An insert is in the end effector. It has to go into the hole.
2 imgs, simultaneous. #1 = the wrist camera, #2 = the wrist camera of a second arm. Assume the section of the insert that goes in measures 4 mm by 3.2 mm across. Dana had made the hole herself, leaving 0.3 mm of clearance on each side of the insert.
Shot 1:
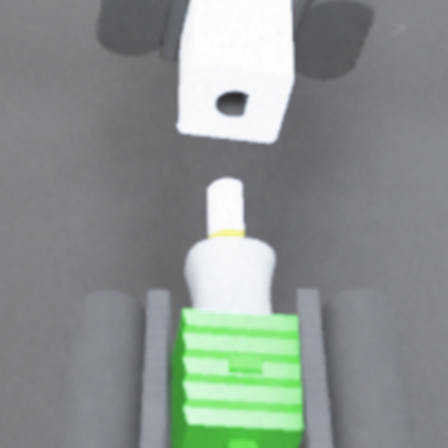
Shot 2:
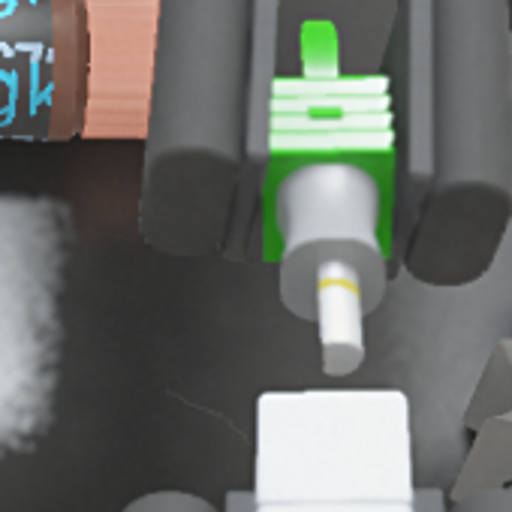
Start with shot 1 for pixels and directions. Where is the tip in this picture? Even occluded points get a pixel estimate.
(227, 191)
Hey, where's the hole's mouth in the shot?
(234, 104)
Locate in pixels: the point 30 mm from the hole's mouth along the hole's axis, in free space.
(235, 330)
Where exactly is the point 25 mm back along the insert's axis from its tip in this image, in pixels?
(234, 396)
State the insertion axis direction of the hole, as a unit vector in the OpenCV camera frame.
[0.00, -0.76, 0.65]
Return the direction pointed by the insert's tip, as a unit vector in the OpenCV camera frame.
[-0.03, -0.77, 0.64]
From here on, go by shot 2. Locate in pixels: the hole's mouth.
(332, 445)
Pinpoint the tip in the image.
(338, 357)
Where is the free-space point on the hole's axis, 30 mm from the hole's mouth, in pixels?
(328, 197)
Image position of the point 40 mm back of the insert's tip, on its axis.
(318, 74)
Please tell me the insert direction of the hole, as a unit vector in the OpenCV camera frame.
[0.01, 0.66, -0.75]
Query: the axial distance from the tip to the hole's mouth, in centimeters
1.13 cm
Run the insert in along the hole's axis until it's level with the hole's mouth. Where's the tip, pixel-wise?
(340, 458)
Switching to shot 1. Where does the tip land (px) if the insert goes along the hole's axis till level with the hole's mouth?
(227, 112)
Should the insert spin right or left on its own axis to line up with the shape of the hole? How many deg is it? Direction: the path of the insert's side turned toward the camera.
right, 1°
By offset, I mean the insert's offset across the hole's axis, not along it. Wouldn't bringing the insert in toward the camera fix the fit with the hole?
Yes
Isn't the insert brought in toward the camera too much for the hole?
No
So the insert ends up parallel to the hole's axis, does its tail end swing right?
no
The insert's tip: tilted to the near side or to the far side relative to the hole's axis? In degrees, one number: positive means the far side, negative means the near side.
-1
